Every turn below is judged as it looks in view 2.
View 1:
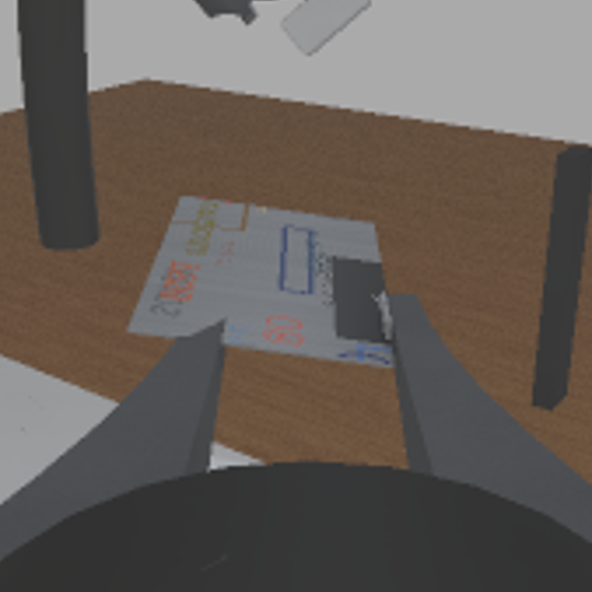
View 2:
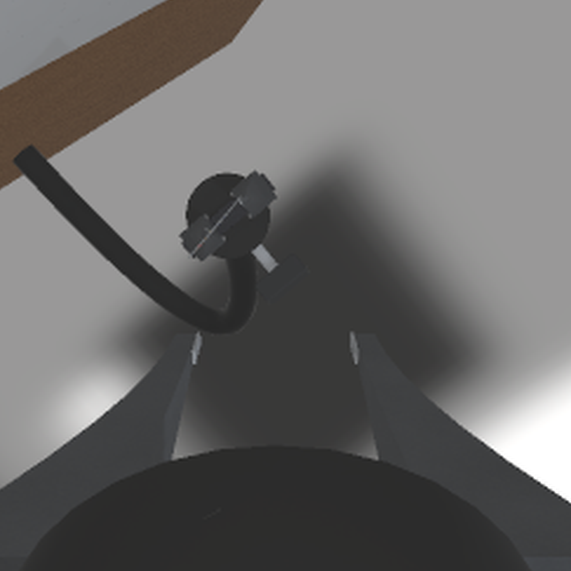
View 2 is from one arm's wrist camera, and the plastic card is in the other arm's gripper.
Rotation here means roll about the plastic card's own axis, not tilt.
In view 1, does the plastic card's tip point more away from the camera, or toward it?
Away

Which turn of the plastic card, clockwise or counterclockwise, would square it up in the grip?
Clockwise

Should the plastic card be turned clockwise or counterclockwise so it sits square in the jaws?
Clockwise
